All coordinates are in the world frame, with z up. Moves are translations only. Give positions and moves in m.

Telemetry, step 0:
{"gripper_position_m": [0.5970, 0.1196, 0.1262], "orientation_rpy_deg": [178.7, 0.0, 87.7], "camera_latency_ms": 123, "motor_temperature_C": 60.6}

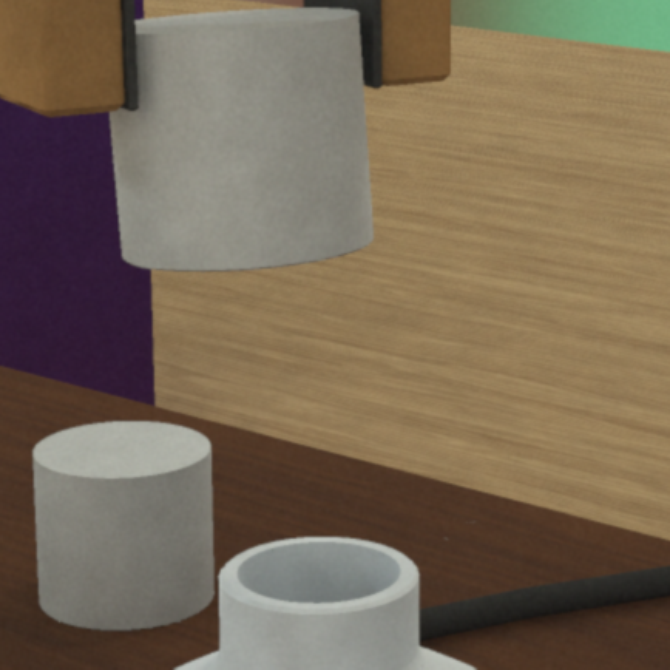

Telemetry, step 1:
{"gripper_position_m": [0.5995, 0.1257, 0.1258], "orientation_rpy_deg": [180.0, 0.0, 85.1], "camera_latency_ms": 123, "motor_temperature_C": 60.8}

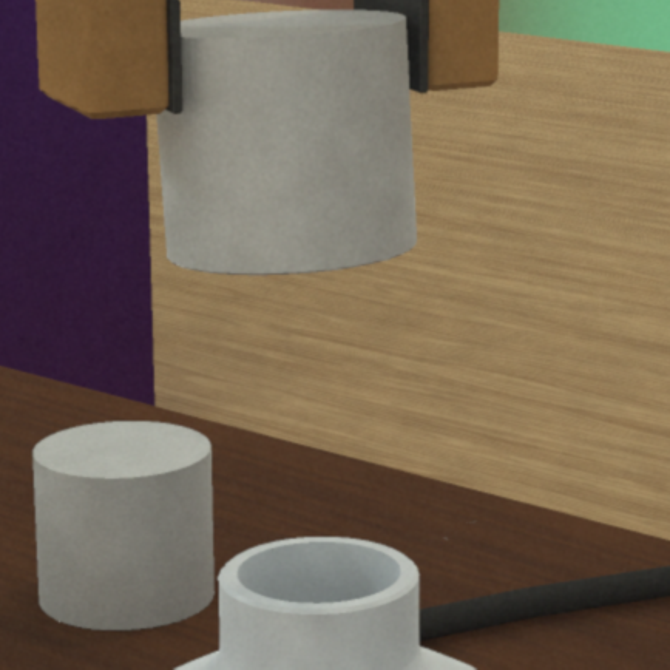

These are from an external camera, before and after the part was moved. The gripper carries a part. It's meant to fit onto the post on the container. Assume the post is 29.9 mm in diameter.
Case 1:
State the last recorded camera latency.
123 ms
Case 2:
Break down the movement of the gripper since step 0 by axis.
[0.0025, 0.0061, -0.0004]
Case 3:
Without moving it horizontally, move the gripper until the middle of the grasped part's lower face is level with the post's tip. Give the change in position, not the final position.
[0.0000, 0.0000, -0.0511]
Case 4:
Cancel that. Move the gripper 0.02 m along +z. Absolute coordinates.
[0.5995, 0.1257, 0.1458]
